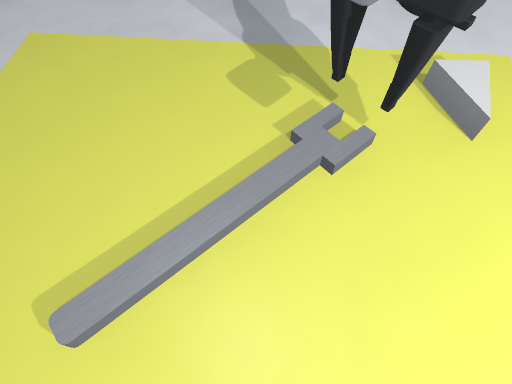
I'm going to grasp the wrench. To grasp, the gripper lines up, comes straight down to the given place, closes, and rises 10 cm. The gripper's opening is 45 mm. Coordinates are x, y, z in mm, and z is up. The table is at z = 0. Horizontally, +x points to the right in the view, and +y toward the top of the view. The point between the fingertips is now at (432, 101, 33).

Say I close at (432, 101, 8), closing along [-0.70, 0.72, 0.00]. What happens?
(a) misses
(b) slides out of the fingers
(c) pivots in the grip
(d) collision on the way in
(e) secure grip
a
